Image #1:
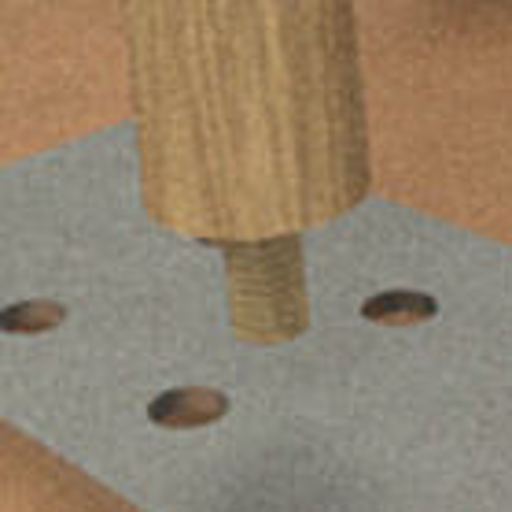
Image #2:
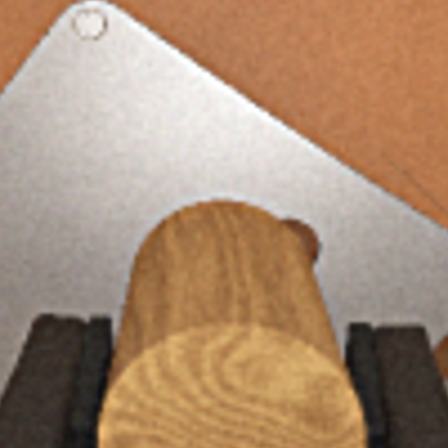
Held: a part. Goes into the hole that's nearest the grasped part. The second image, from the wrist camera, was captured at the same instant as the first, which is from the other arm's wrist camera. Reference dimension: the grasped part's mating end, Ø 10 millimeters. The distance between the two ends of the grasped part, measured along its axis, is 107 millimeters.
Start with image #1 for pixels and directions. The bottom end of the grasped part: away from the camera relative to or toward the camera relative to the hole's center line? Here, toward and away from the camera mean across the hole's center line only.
toward
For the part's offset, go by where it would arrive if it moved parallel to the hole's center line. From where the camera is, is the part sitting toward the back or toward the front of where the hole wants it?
front
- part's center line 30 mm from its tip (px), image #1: [247, 101]
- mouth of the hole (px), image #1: [188, 407]
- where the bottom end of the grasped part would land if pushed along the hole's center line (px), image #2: [221, 258]
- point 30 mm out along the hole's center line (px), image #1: [165, 192]
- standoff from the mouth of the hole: 11 mm
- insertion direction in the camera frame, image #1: [0.11, 0.91, 0.41]
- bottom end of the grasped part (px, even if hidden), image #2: [221, 268]
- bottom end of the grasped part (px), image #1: [270, 327]
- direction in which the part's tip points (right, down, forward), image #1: [0.13, 0.91, 0.40]
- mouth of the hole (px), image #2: [288, 247]
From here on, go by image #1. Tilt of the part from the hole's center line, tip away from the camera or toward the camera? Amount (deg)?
0 degrees
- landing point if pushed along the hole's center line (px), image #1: [277, 405]
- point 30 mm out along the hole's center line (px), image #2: [295, 274]
